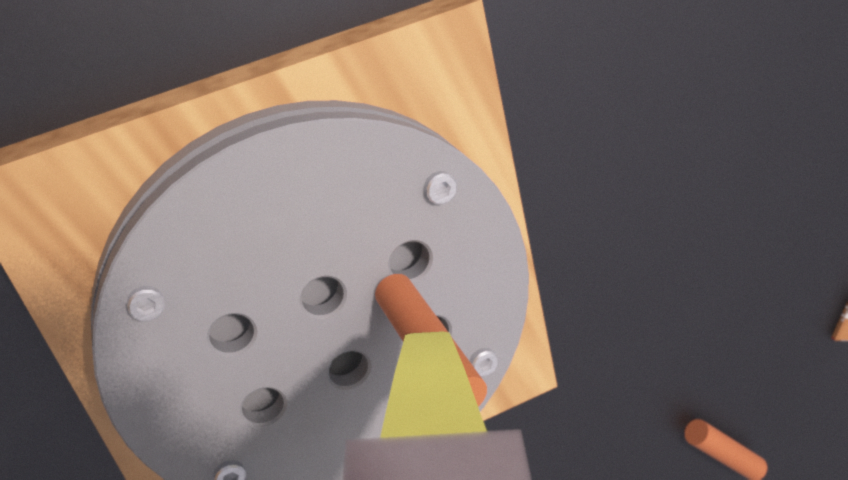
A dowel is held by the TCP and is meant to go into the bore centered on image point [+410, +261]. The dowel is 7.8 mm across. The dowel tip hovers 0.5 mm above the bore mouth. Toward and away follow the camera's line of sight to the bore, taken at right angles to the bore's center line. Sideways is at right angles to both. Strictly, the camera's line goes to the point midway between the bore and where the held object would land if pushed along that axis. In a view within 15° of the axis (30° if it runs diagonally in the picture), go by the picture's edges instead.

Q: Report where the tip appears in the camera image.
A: (393, 290)

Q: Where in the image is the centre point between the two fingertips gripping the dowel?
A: (428, 360)

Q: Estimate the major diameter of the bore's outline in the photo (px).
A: 42 px

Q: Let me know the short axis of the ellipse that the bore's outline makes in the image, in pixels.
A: 35 px

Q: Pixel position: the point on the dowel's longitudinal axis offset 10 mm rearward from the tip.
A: (412, 318)

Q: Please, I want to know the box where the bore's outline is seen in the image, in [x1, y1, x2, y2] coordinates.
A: [390, 242, 430, 280]

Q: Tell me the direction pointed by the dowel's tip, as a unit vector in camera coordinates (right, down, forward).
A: [-0.38, -0.47, 0.80]

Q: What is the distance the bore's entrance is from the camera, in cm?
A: 16.5 cm

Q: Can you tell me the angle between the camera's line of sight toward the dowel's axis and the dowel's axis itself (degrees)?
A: 38.7 degrees

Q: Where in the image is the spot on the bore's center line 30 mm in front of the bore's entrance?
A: (472, 339)

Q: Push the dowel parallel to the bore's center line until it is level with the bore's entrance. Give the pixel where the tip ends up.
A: (392, 289)

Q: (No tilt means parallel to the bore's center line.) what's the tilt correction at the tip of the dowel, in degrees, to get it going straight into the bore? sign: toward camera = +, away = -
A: -4.5°

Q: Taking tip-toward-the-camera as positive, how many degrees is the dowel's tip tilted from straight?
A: 4.5 degrees

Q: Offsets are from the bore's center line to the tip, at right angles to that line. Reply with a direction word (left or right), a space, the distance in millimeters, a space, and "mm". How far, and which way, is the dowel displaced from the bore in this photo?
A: left 6.1 mm

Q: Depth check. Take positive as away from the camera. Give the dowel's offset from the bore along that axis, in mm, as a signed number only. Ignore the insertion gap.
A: +2.7

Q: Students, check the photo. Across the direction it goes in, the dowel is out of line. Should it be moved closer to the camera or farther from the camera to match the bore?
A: Closer
